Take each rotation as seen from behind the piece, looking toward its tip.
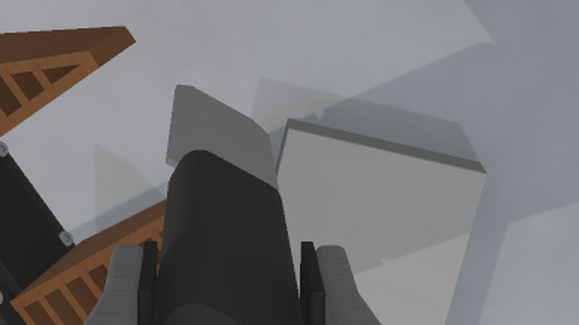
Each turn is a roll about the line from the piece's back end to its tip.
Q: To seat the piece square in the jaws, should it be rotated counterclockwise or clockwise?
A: Counterclockwise
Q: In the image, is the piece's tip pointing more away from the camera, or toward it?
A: Away
